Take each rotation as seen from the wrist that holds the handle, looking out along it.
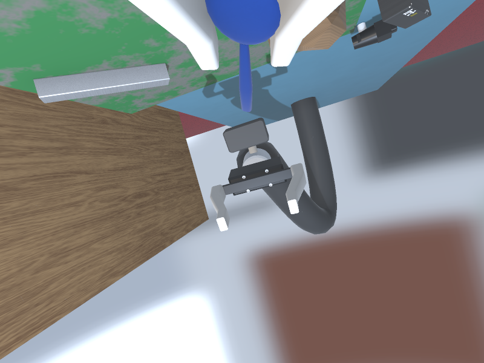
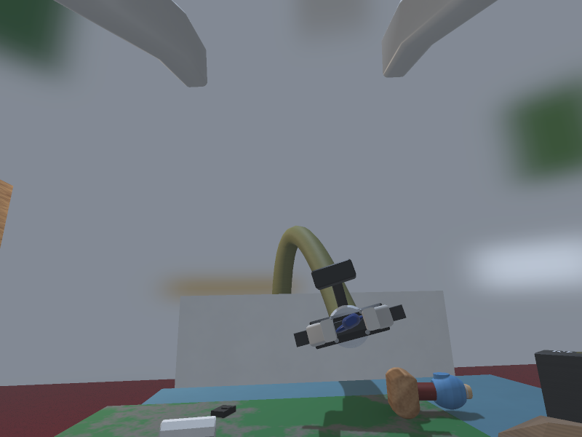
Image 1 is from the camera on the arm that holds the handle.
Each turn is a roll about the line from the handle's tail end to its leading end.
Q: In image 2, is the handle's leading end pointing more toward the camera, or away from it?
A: Toward
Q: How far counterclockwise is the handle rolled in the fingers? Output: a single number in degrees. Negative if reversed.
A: -14
